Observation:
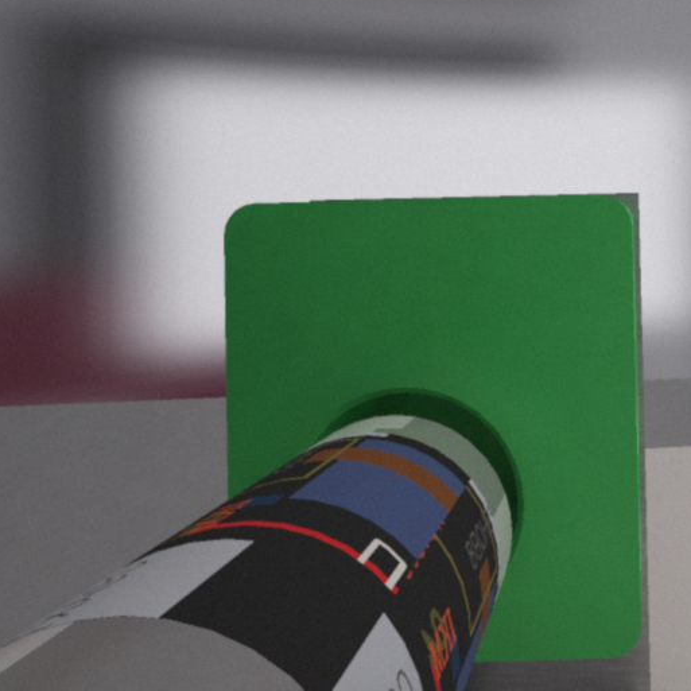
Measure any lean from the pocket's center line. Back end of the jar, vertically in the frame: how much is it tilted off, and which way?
2.7°, up
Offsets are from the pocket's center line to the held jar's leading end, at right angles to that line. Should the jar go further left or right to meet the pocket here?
left
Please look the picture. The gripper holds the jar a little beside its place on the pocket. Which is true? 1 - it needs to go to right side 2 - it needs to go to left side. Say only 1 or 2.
2
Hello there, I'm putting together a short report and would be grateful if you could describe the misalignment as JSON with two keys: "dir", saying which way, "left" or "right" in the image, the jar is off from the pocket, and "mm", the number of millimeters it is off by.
{"dir": "right", "mm": 1}
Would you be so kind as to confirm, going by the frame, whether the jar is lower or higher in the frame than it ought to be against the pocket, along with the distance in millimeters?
Lower, 2 mm
